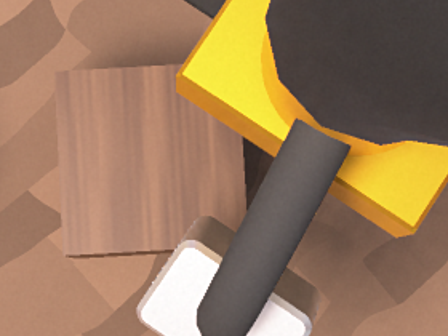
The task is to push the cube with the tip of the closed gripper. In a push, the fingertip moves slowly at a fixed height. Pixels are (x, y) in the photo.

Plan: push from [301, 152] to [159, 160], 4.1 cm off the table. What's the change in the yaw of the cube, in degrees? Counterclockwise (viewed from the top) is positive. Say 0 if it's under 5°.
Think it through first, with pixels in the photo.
In the photo, it goes mostly left.
The center of mass is at [152, 164].
The push's line passes through the center of mass.
Pushing left, through the center of mass, slides it with almost no turn.
Answer: 0
